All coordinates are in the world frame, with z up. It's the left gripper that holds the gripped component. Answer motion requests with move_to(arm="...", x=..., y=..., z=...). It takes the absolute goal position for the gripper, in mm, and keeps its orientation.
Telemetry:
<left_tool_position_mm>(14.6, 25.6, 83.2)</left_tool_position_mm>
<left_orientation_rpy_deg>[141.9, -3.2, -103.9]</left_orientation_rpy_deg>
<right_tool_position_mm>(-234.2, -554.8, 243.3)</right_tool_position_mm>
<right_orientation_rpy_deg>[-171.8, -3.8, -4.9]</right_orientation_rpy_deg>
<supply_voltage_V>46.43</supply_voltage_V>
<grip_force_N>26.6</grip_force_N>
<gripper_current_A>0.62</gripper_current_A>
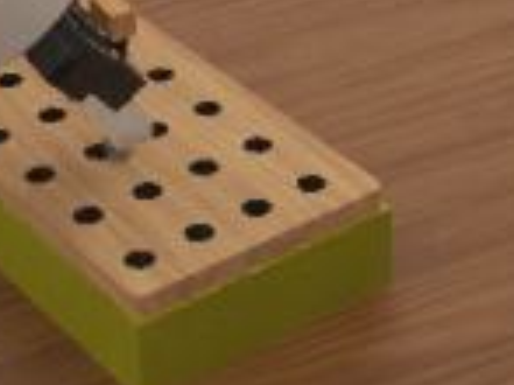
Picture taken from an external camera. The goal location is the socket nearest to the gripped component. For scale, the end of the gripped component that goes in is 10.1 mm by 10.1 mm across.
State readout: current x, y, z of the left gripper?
(14.6, 25.6, 83.2)
